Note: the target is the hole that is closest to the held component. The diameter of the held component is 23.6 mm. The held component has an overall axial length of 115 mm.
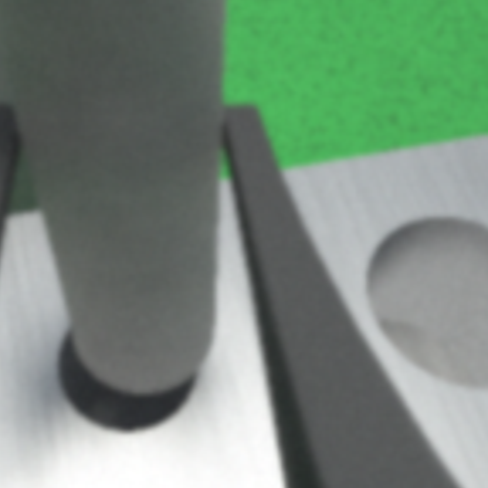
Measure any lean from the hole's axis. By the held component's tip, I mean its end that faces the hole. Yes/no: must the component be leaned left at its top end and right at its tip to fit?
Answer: no
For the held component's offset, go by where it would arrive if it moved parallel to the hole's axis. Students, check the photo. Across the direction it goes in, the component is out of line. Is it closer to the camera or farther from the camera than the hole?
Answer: Farther
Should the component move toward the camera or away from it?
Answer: toward
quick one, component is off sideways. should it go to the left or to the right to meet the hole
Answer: to the left
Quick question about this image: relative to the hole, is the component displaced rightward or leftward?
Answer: It's displaced rightward.
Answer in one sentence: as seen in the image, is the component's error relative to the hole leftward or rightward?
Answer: Its error is rightward.
